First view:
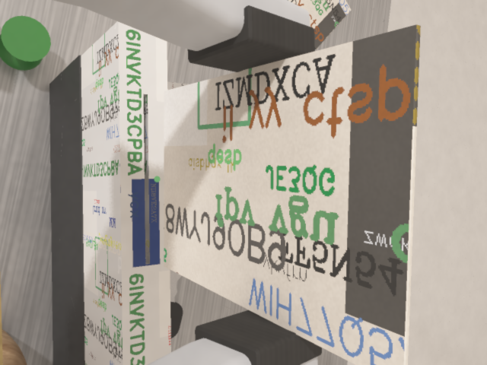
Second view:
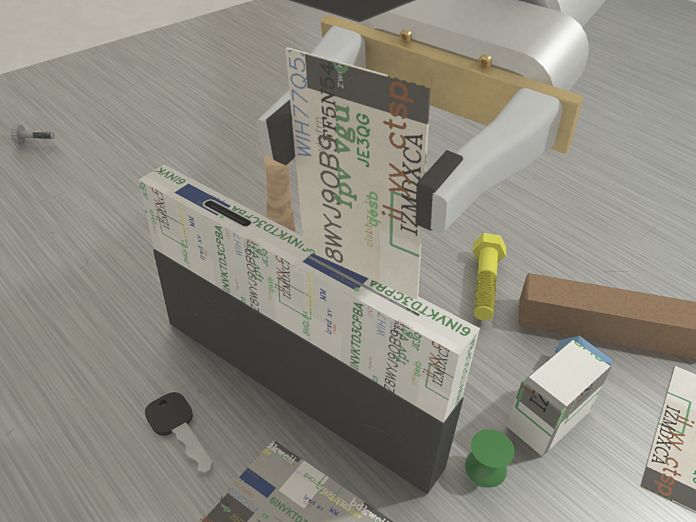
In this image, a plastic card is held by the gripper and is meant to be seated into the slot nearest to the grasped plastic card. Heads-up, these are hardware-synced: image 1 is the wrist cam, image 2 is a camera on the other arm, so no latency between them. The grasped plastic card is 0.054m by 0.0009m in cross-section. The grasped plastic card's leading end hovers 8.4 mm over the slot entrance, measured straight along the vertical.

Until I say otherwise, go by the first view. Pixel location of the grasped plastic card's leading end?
[165, 179]
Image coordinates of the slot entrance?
[146, 179]
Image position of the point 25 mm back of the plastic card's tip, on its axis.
[205, 184]
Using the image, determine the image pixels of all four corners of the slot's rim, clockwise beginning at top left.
[143, 96], [147, 97], [149, 261], [145, 261]
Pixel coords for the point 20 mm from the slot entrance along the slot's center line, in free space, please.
[173, 178]
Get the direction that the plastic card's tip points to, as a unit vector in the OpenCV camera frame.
[-0.57, -0.06, 0.82]
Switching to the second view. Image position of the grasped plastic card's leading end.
[358, 273]
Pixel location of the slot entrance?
[361, 284]
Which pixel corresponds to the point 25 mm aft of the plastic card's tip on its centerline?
[357, 222]
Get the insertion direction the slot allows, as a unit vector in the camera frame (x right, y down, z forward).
[-0.03, 0.73, 0.68]
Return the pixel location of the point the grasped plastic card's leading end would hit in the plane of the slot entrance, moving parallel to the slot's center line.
[357, 288]
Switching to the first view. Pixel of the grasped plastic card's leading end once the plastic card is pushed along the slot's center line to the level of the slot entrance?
[154, 180]
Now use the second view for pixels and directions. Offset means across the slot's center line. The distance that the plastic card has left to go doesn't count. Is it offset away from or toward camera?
Toward
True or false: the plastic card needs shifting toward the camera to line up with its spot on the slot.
False
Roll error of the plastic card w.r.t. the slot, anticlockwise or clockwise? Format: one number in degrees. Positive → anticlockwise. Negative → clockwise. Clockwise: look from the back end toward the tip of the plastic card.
1
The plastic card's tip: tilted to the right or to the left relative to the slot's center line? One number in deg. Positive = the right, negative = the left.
3
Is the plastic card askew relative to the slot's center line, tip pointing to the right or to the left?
right
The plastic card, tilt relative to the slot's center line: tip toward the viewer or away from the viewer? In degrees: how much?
2 degrees toward
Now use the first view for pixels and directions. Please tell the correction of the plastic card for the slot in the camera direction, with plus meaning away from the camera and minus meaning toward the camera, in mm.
-3 mm
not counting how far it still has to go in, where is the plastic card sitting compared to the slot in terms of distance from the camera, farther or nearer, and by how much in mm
farther, 3 mm
